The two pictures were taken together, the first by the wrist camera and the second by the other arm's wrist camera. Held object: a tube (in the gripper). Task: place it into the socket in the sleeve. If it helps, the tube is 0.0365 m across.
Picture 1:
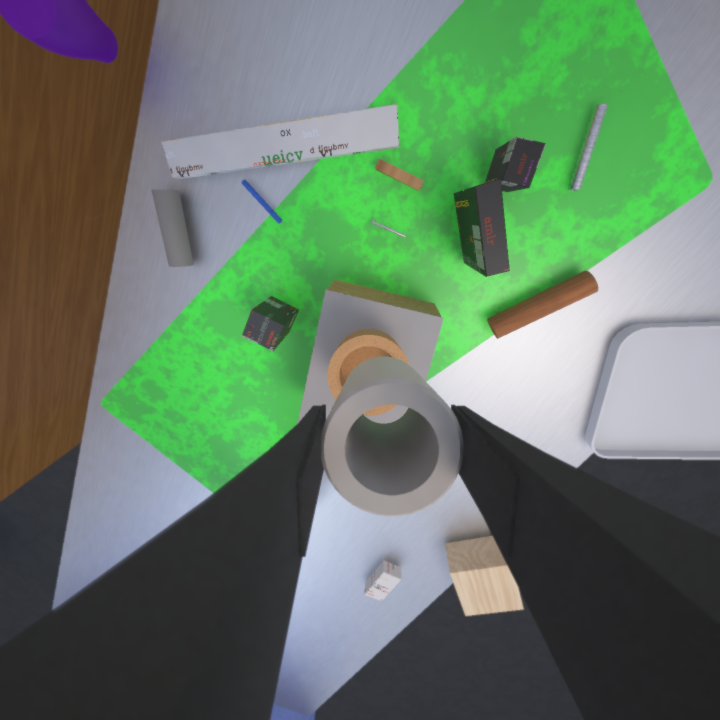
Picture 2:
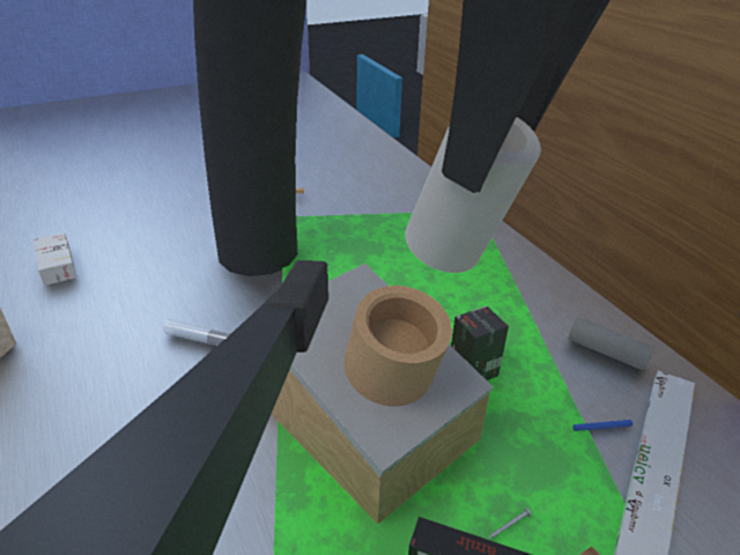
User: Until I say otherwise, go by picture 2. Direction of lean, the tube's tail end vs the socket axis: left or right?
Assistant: Right
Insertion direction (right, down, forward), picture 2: [-0.18, 0.67, 0.71]
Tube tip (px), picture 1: (383, 397)
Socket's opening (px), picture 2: (404, 322)
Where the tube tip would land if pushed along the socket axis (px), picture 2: (408, 336)
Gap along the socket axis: 71 mm
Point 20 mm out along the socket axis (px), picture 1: (368, 384)
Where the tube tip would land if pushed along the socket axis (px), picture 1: (378, 365)
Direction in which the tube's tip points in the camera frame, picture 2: [-0.26, 0.64, 0.73]
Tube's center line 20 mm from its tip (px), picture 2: (458, 211)
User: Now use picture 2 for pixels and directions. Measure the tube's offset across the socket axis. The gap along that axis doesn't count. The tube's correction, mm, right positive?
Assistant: -5 mm
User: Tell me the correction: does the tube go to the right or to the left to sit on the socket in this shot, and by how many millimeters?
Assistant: To the left, 5 millimeters
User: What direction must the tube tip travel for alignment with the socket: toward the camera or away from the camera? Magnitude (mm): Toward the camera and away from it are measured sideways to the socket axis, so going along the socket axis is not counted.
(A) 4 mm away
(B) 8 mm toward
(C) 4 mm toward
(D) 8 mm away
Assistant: D
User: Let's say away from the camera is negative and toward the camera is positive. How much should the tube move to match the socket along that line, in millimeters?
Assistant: -8 mm
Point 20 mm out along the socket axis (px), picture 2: (412, 298)
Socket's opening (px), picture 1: (368, 376)
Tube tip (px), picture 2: (443, 242)
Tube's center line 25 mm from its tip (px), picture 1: (385, 412)
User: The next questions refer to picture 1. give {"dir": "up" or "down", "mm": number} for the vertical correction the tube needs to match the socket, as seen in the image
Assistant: {"dir": "down", "mm": 7}
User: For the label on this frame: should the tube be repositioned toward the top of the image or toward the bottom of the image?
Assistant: Bottom
